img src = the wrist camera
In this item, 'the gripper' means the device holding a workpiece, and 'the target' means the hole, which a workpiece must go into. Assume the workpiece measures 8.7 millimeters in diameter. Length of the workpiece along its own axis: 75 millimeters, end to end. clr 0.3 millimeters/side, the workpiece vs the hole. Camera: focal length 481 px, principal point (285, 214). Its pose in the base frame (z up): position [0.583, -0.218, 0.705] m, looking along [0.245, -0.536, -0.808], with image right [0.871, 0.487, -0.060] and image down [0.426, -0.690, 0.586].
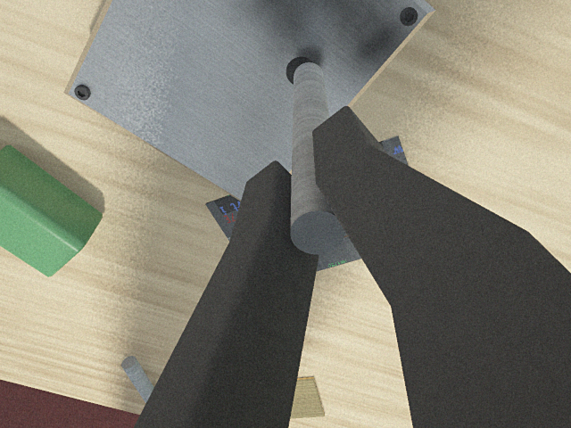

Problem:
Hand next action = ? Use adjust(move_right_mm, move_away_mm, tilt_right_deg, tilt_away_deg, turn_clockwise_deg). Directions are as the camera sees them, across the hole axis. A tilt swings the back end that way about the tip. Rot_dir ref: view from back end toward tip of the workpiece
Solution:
adjust(-2.3, 1.3, -2, 2, 0)
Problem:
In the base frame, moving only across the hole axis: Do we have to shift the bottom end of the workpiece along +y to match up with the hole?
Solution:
no
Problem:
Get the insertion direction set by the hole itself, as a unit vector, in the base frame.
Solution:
[0.00, 0.00, -1.00]
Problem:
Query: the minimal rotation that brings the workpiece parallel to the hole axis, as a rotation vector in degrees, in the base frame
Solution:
[2, -1, 0]
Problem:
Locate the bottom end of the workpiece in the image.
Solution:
(308, 77)
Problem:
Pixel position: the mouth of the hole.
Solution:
(301, 72)
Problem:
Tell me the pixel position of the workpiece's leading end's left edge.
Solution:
(293, 76)
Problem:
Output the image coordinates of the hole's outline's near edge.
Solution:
(302, 56)
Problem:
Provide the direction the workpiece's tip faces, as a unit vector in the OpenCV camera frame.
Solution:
[0.02, -0.57, 0.82]
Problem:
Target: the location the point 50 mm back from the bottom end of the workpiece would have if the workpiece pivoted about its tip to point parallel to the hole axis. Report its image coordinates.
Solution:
(303, 165)
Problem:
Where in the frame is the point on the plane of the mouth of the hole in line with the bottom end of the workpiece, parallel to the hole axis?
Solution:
(309, 68)
